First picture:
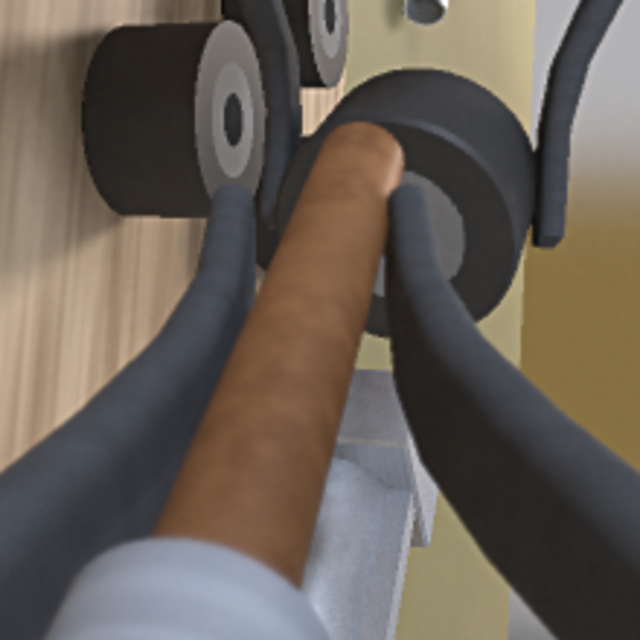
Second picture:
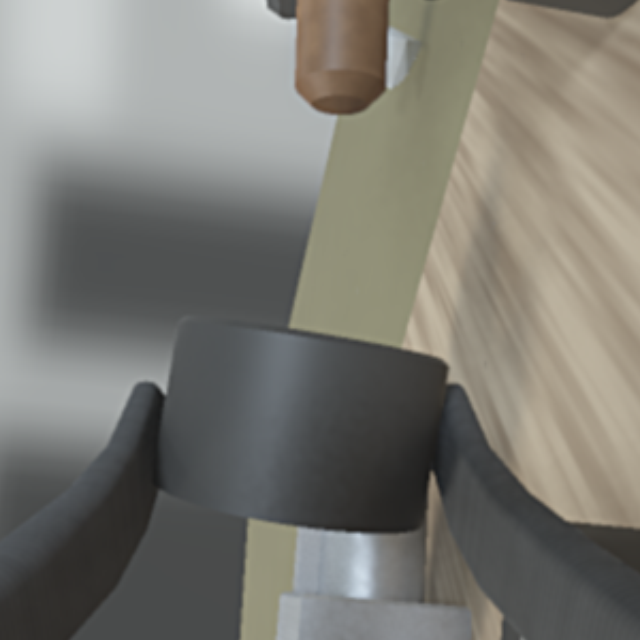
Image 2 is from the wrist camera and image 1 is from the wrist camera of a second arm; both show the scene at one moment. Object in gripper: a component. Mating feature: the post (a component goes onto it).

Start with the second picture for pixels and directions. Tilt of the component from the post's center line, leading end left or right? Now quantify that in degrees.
Right, 8°
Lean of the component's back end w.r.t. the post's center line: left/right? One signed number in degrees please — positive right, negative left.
-8
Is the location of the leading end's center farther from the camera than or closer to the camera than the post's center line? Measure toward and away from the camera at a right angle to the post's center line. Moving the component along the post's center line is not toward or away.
Farther
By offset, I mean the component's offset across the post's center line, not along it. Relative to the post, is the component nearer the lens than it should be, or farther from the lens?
Farther
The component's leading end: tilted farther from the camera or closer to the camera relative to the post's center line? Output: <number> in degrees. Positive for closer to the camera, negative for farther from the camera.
0
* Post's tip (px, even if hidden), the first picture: (363,155)
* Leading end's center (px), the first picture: (392,235)
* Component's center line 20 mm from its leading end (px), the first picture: (422,179)
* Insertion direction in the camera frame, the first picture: [-0.17, 0.42, -0.89]
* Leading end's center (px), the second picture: (314,339)
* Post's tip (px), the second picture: (339,105)
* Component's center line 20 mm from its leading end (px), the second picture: (289,486)
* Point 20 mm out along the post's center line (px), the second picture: (333,297)
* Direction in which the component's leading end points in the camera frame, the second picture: [0.16, -0.99, -0.02]
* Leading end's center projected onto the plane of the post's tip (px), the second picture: (320,165)
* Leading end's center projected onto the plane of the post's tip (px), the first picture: (371,323)
